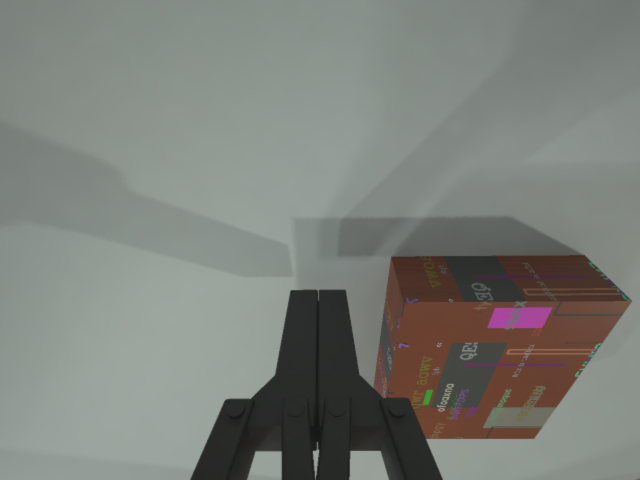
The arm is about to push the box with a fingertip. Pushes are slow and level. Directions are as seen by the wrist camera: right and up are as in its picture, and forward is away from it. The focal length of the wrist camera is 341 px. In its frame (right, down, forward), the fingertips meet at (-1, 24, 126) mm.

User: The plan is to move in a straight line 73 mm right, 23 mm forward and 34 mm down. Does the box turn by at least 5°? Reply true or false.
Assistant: false
